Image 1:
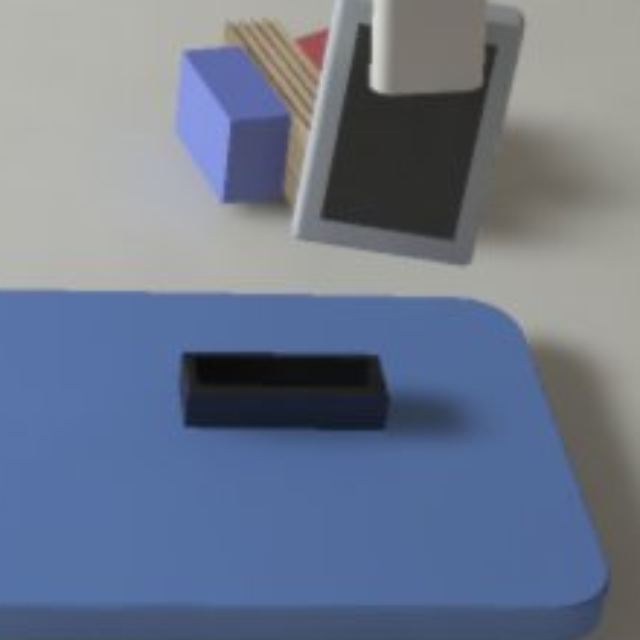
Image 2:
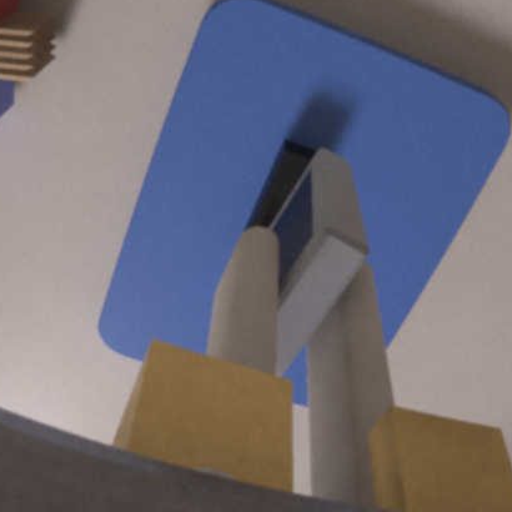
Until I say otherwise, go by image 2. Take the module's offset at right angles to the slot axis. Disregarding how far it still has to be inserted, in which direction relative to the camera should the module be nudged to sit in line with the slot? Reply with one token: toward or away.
away

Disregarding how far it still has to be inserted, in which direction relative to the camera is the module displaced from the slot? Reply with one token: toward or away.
toward

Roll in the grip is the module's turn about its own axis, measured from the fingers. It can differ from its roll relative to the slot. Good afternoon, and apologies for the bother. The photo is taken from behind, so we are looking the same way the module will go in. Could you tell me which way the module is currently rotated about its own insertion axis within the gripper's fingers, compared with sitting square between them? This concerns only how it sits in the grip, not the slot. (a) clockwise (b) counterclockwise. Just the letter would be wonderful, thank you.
a

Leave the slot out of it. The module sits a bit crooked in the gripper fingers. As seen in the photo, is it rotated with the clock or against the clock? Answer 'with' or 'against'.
with

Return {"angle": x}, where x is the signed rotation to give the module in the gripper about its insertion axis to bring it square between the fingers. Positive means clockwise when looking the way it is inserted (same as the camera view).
{"angle": -8}

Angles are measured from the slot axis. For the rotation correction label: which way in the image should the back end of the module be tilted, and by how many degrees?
Right, 4°

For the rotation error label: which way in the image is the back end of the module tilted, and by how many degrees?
Left, 4°

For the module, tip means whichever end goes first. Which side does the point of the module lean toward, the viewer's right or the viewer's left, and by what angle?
The viewer's right, 4°

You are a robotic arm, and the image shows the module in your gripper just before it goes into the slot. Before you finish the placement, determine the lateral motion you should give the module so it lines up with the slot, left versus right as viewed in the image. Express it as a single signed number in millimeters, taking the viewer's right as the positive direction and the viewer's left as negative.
-4.4 mm

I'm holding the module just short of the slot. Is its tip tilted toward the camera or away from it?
Away from the camera.

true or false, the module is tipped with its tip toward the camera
false

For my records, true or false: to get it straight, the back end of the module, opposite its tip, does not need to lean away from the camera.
False

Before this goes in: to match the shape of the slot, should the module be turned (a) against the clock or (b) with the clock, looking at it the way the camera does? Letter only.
a

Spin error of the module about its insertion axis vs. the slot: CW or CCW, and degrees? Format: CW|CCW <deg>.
CW 8
